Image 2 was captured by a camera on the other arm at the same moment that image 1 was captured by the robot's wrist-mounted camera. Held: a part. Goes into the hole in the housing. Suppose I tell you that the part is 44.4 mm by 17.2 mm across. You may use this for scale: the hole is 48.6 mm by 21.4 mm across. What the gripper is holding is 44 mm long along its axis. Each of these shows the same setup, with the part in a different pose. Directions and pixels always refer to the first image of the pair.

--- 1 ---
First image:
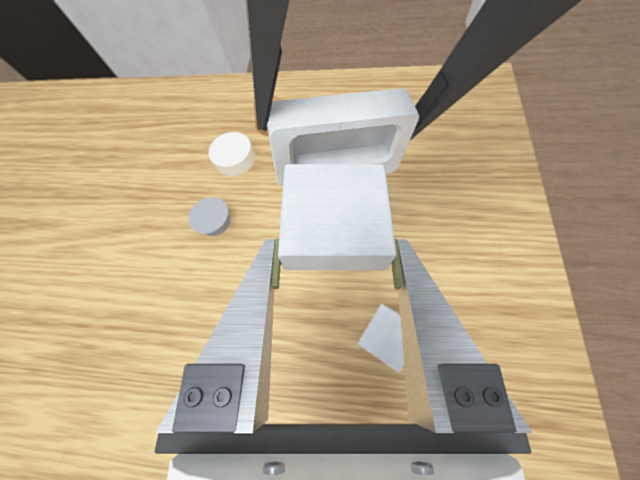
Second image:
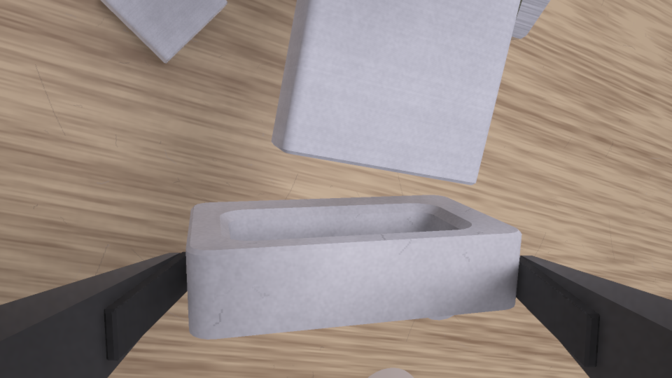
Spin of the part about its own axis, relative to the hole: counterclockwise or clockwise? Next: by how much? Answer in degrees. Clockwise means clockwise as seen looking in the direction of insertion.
counterclockwise, 2°
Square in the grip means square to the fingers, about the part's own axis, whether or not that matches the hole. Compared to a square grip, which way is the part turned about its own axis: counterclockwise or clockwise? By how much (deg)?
0°
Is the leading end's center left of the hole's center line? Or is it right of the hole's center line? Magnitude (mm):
left, 8.1 mm
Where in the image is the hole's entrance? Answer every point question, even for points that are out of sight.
(344, 150)
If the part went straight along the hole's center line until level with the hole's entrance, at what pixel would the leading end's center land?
(329, 157)

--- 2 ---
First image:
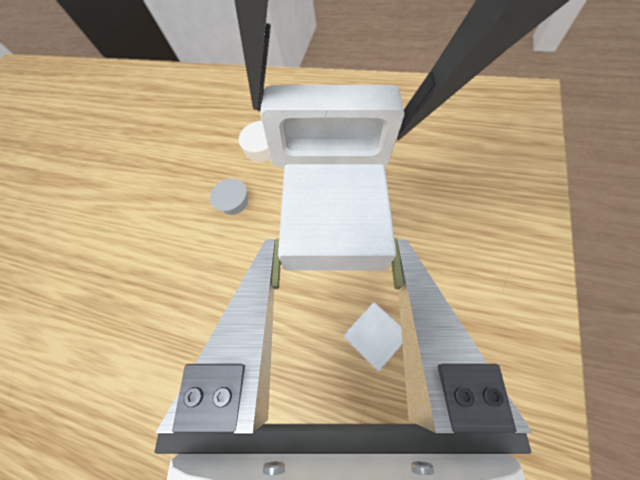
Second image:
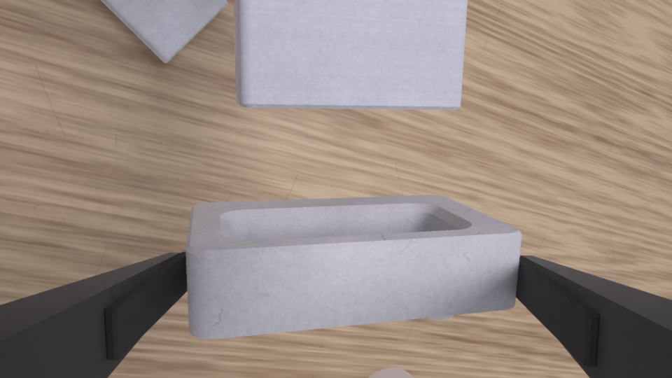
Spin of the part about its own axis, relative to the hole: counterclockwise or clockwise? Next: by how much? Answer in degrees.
0°
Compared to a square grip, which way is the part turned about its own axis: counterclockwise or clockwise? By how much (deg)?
0°
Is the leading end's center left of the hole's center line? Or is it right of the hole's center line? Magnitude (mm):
0.0 mm
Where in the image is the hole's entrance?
(332, 138)
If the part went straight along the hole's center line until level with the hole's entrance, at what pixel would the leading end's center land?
(332, 138)

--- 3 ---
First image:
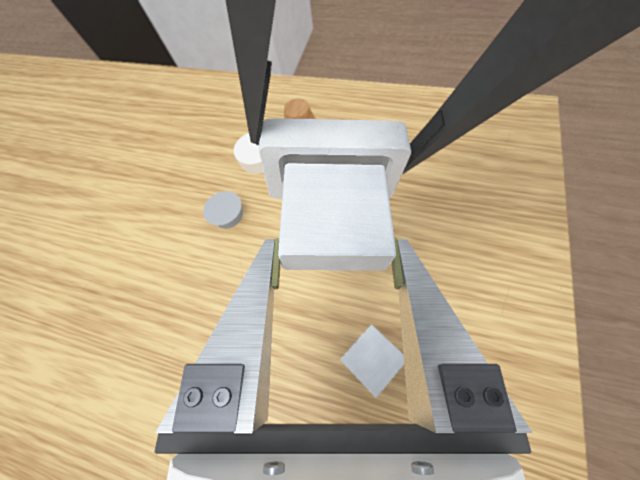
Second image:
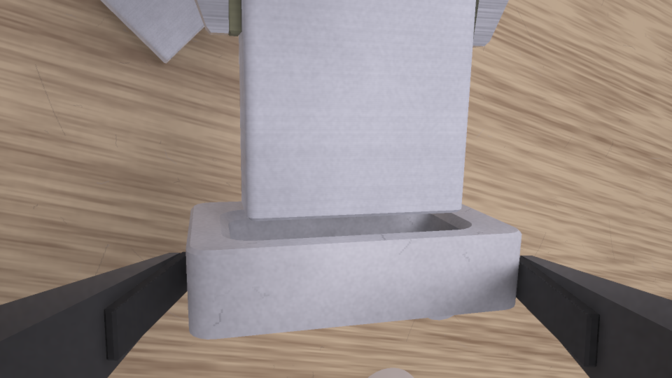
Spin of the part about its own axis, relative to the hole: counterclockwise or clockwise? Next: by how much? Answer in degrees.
0°
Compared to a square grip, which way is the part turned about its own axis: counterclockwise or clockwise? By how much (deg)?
clockwise, 1°
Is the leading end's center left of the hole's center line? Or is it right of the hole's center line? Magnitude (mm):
left, 0.5 mm
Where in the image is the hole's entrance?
(334, 173)
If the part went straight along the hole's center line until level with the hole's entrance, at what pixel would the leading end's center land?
(333, 170)

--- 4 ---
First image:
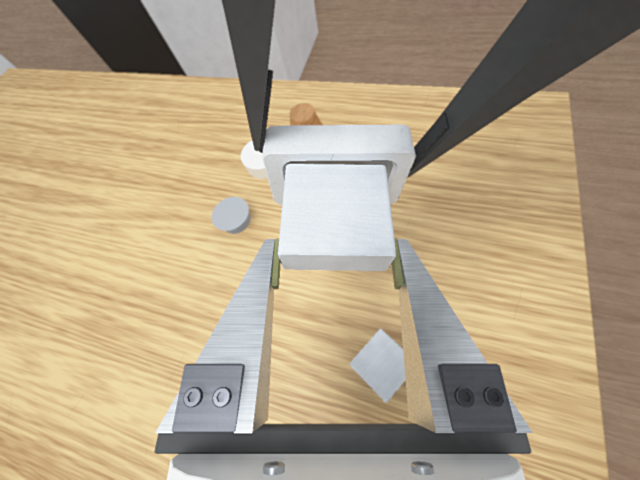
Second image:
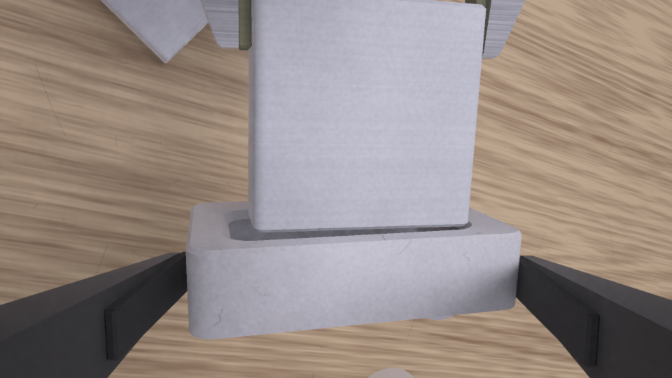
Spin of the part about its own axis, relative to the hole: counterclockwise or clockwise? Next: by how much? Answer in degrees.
clockwise, 1°
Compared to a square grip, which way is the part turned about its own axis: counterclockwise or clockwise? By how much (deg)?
0°
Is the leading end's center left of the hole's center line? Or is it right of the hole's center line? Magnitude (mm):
left, 1.7 mm
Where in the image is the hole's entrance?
(339, 179)
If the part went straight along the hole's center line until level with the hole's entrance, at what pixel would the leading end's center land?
(335, 175)

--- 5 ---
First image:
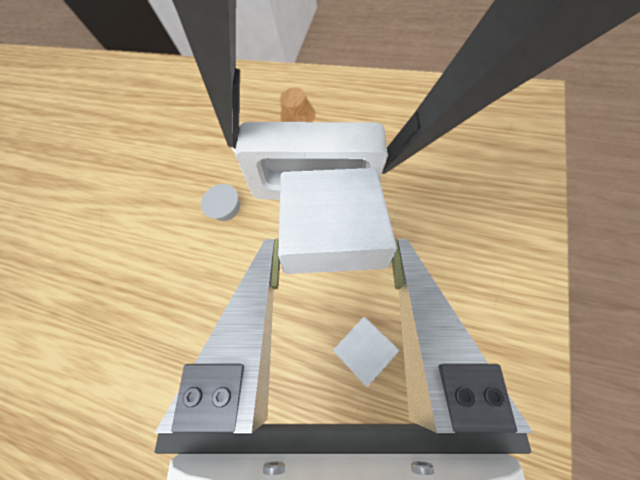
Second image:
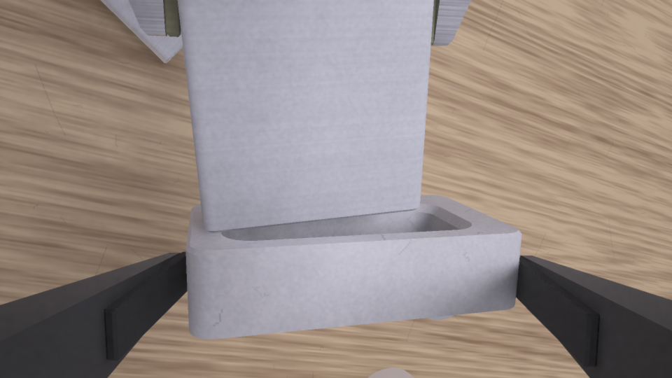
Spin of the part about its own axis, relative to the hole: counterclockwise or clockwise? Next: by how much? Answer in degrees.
0°
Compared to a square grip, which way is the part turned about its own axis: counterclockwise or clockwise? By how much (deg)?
0°
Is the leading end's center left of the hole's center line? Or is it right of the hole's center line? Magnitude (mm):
right, 7.2 mm
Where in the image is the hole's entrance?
(313, 175)
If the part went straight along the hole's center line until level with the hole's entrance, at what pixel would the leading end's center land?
(328, 177)
